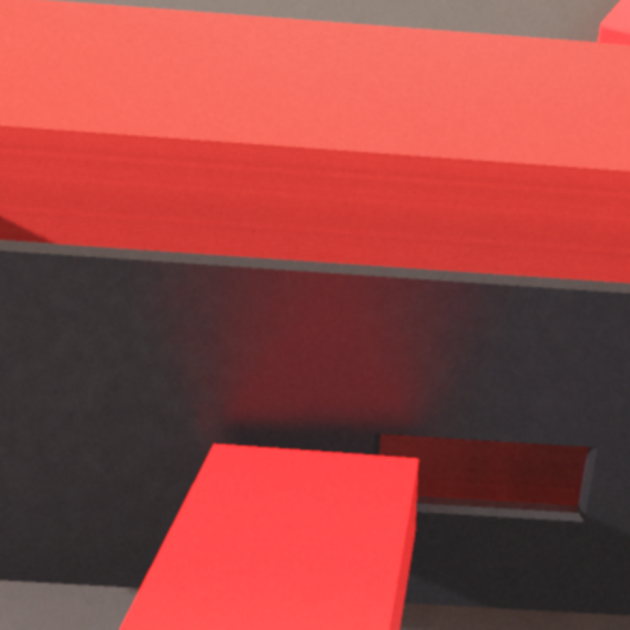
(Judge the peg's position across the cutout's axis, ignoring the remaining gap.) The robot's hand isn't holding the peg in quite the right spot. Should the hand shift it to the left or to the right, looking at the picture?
It should shift it to the right.
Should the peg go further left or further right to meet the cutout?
right
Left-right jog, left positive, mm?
-18 mm
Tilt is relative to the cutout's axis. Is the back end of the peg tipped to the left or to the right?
left
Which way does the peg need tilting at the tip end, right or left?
Left
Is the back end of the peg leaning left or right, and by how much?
Left, 4°
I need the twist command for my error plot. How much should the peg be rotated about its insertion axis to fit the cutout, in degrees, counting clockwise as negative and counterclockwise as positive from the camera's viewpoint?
-2°
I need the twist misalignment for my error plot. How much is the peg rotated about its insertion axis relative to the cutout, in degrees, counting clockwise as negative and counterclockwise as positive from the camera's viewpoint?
2°
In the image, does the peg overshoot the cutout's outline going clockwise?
No.
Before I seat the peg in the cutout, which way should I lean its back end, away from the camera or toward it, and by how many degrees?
Away from the camera, by 15 degrees.
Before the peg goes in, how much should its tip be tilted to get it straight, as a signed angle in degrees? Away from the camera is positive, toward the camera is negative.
-15°
